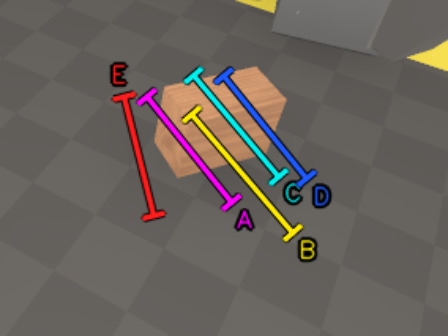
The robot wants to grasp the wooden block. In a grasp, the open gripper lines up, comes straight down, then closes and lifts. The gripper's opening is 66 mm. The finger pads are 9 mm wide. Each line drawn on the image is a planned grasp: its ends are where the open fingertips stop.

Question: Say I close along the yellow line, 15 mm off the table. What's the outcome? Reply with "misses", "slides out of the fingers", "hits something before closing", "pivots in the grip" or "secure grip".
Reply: hits something before closing
